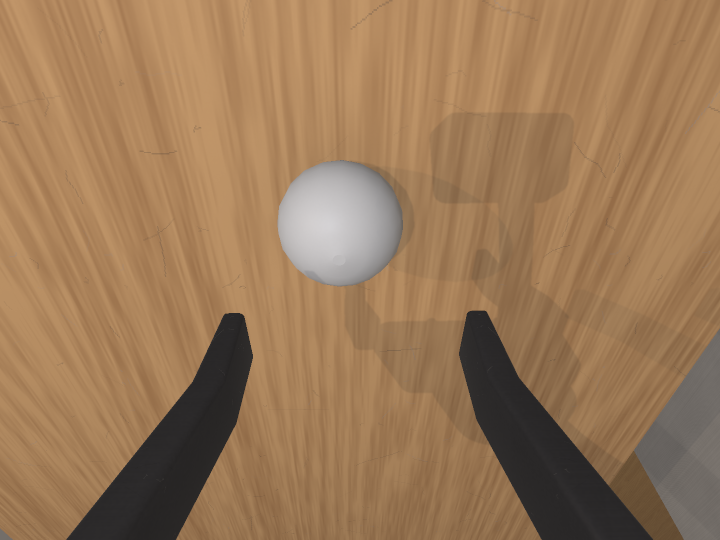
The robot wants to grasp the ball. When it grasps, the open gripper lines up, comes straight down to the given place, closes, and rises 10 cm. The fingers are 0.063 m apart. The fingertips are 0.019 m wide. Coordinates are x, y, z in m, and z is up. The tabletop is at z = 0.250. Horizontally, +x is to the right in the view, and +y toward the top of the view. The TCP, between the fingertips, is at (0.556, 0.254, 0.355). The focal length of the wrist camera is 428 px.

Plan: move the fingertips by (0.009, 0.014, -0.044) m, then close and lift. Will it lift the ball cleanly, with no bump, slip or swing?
No

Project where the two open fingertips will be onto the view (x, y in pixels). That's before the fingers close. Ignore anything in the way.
(291, 219) and (467, 218)

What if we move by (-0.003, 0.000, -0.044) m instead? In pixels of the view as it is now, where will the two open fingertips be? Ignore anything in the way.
(264, 253) and (431, 251)
